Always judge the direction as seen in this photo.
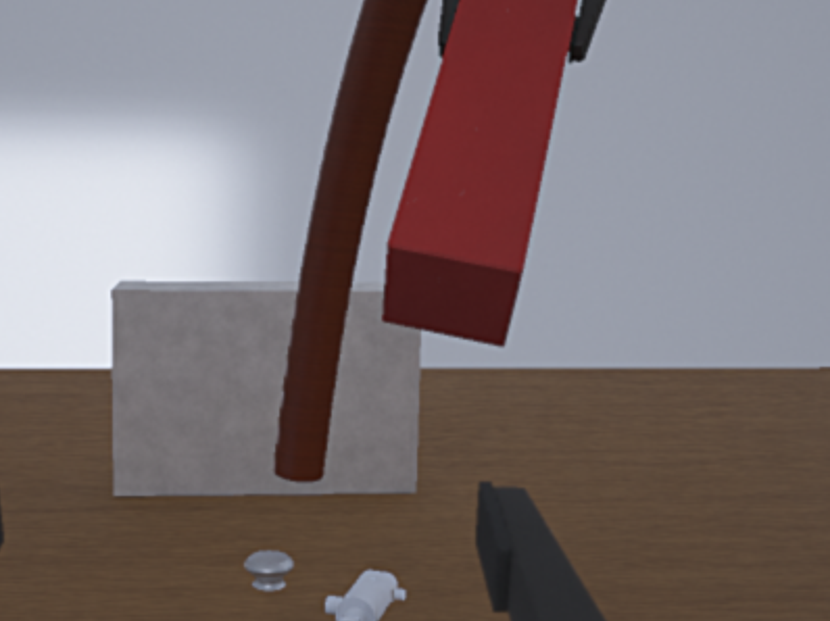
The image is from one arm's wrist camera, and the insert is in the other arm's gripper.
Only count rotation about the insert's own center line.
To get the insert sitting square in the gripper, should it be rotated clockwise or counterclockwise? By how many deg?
Counterclockwise, 10°
